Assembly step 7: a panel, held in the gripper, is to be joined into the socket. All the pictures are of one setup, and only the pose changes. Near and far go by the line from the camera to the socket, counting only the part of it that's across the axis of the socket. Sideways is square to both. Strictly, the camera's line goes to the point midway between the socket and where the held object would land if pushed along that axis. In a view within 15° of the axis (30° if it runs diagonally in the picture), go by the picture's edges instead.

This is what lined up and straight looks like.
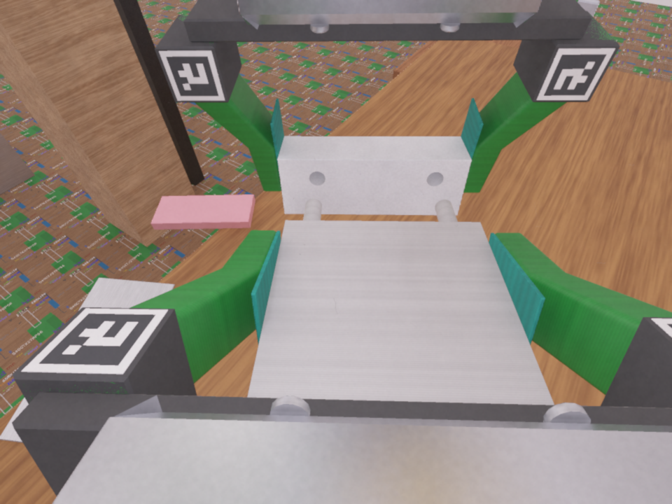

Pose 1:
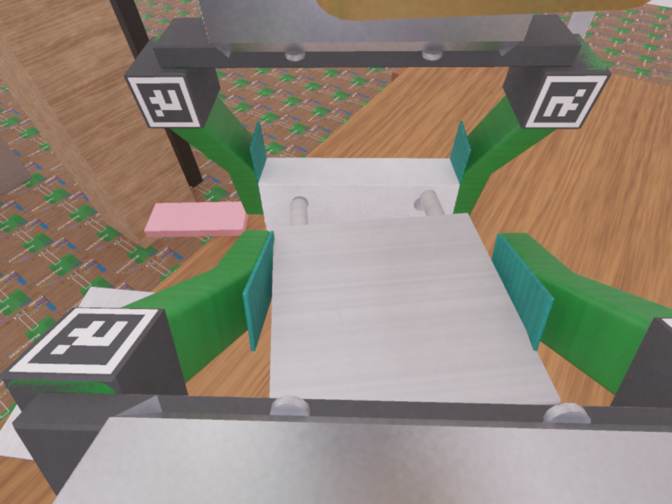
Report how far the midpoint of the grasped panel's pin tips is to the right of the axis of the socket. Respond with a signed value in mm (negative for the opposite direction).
1
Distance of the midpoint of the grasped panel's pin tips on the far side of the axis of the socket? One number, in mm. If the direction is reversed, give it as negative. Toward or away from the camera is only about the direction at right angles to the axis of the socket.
-6
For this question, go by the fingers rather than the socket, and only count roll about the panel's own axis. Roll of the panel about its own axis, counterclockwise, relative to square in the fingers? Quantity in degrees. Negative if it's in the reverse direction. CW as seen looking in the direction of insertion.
-0.3
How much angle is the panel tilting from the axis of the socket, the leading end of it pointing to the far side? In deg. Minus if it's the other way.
-5.4
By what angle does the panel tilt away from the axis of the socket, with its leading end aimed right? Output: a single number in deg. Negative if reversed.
-6.9
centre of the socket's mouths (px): x=360, y=203

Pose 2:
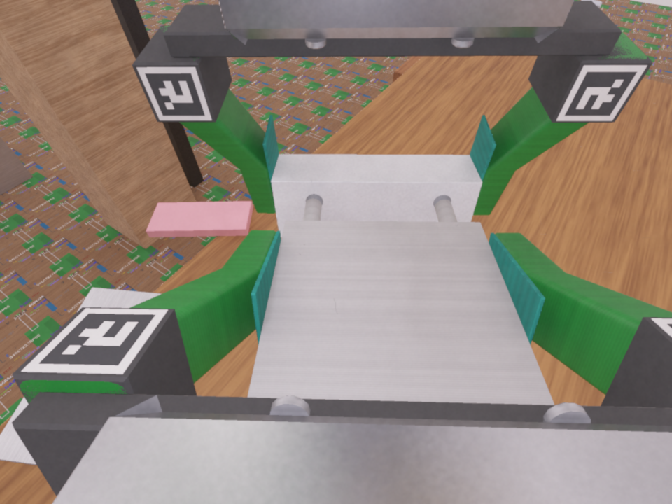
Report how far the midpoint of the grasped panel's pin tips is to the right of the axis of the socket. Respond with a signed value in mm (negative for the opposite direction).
0
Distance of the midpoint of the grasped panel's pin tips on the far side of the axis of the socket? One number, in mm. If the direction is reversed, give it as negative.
0
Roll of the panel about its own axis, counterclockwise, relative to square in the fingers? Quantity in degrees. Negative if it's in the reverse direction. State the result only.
0.0
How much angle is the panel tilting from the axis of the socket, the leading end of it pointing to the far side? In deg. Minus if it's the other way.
0.0
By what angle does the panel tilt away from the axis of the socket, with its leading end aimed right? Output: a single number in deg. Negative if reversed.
-0.1
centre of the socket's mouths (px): x=378, y=201

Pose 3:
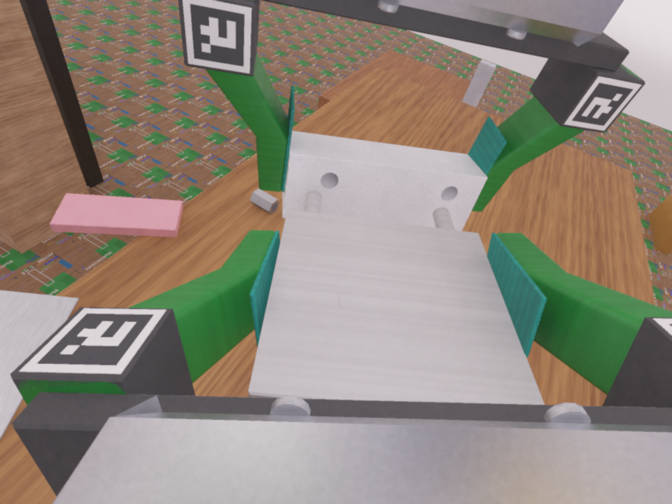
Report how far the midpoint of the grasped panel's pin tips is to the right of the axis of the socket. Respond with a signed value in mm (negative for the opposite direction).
-7
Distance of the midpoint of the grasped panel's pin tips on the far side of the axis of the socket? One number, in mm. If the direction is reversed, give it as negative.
1
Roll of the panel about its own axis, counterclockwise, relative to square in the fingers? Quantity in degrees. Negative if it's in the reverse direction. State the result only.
-8.2
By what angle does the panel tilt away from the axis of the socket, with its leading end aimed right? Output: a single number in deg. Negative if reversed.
8.9
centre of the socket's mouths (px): x=391, y=187

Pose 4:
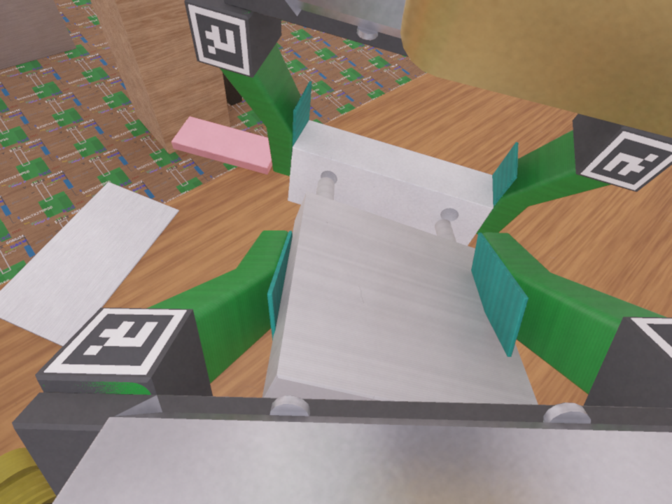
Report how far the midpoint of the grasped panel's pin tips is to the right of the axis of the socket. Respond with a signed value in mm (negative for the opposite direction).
0
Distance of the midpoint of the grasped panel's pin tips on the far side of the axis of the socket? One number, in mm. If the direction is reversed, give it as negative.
0
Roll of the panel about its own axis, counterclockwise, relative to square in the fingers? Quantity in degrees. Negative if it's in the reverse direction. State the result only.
-22.0
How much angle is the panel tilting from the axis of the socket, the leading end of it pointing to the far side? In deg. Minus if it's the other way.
6.7
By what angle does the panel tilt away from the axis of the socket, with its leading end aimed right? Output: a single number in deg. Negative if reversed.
-12.2
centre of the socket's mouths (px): x=388, y=196

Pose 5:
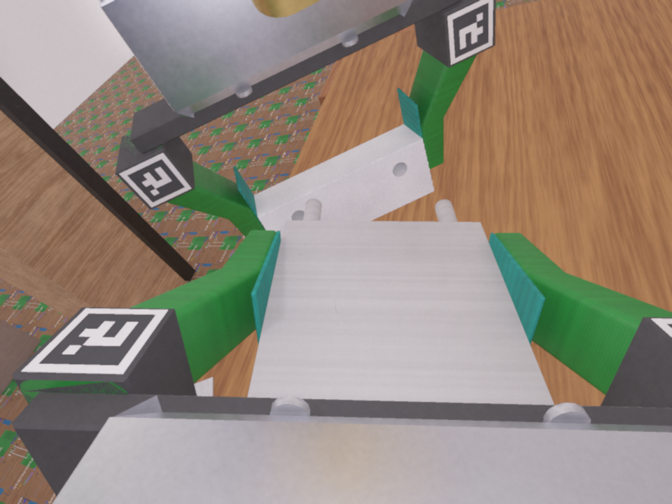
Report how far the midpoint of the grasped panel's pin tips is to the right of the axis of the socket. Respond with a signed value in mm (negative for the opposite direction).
6
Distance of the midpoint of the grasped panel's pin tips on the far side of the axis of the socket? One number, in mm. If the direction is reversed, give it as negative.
-3
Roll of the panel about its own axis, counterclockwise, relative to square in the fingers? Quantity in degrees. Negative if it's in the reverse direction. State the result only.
0.0
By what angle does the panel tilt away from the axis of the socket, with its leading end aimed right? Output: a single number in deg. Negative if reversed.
17.4
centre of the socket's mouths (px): x=349, y=193
